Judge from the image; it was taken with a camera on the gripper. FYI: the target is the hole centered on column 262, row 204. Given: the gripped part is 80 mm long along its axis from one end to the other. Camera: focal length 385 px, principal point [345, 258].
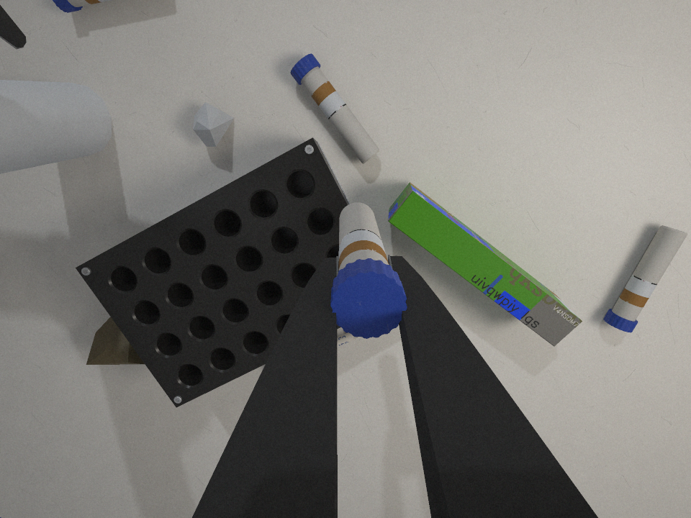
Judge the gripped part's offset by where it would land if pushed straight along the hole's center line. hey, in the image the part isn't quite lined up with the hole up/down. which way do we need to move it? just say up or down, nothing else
down

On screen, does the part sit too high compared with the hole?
Yes

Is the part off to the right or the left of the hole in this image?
The right

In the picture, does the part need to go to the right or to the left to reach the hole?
It needs to go to the left.

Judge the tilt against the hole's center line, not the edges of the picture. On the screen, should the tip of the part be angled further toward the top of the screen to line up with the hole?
No
